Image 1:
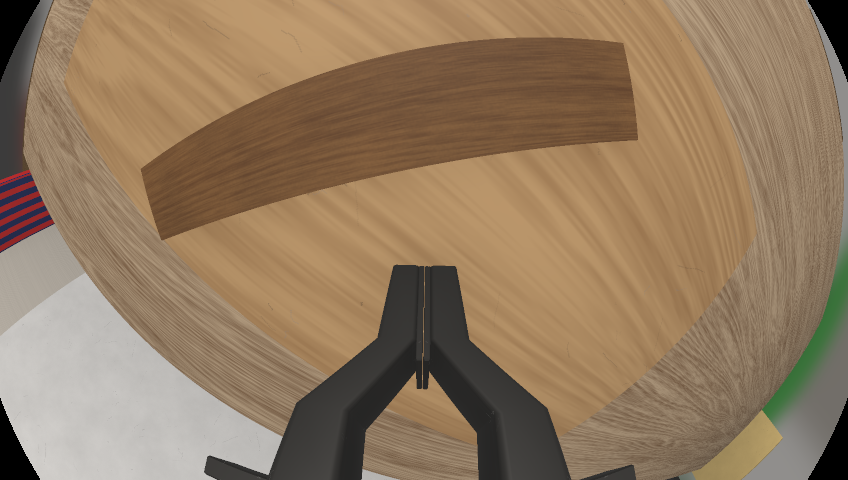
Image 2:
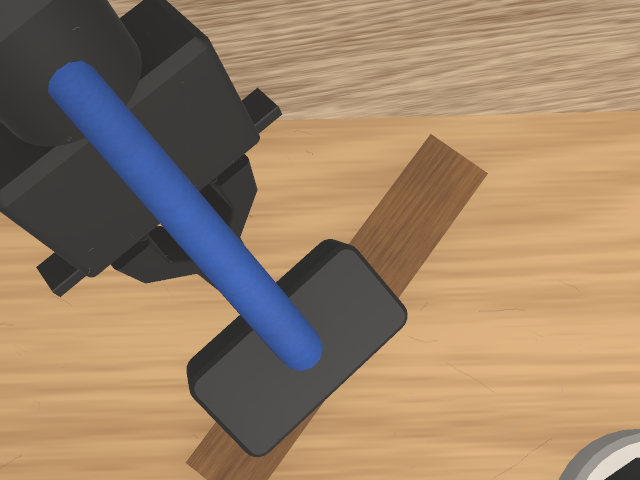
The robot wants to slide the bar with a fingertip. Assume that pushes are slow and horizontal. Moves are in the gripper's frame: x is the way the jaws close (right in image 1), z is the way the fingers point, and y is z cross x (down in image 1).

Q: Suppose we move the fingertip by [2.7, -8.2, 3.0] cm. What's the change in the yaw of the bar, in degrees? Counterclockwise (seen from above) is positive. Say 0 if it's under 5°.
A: 24

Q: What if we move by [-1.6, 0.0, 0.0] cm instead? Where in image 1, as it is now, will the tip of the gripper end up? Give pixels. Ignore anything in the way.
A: [380, 286]

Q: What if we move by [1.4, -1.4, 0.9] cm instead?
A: [463, 243]
